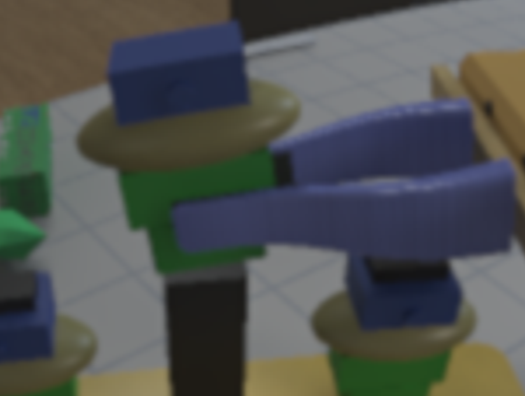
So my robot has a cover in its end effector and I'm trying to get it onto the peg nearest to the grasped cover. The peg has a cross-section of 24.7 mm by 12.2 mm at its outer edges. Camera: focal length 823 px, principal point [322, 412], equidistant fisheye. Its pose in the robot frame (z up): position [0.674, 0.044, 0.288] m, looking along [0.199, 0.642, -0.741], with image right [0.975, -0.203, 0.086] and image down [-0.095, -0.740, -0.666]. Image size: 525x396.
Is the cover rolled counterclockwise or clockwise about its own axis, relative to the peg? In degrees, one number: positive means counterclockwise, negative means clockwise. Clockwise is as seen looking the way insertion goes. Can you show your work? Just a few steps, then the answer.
Across its leading end, its midline runs from [155, 258] to [264, 240]
Matched to the peg, that would run from [155, 260] to [264, 239]
So it's rolled about 2° clockwise
=> -2
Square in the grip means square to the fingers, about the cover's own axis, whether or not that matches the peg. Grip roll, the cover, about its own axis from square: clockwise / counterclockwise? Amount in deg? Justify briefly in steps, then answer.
Across its leading end, its midline runs from [155, 258] to [264, 240]
Square in the fingers, that would run from [155, 257] to [264, 242]
So it's rolled about 2° counterclockwise
=> Counterclockwise, 2 degrees
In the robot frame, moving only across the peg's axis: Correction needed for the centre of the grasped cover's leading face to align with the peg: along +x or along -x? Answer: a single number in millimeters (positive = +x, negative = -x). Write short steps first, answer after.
Move right ≈ -1.6 mm, along [1.00, -0.10, 0.00]
Move to the far side ≈ 9.3 mm, along [0.10, 1.00, 0.00]
x: -1.6 × 1.0 + 9.3 × 0.1 = -0.7 mm
=> -0.7
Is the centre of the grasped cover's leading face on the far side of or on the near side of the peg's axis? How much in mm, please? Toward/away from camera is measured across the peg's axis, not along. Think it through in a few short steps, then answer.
Leading end at [210, 249], peg at [204, 267]
Gap along the axis ≈ 13.4 mm
Pushed straight on, it lands at [210, 287]
Its miss has a component of 20.2 px to the near side
Scale that way ≈ 2.17 px/mm
Offset = 20.2 / 2.17 = 9.3 mm
=> Near side, 9.3 mm
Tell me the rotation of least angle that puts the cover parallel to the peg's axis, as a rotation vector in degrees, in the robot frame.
[5, 8, 0]
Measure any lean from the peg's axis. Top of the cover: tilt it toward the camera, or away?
Toward
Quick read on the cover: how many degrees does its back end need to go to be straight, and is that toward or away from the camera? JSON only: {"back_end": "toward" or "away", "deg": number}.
{"back_end": "toward", "deg": 4}
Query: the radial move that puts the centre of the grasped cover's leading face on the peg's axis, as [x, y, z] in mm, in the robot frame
[-0.7, 9.4, 0.0]
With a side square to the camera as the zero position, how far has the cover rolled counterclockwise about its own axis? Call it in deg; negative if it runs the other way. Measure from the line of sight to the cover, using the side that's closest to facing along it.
-2
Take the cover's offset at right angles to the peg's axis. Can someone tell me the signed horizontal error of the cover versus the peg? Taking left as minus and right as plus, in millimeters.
+1.6 mm
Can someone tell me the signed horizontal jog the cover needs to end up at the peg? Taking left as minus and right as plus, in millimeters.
-1.6 mm
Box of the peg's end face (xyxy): [161, 251, 249, 283]
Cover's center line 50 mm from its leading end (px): [180, 80]
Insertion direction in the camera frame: [-0.09, 0.67, 0.74]
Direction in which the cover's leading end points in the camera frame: [0.07, 0.71, 0.70]
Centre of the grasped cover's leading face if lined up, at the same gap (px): [204, 230]
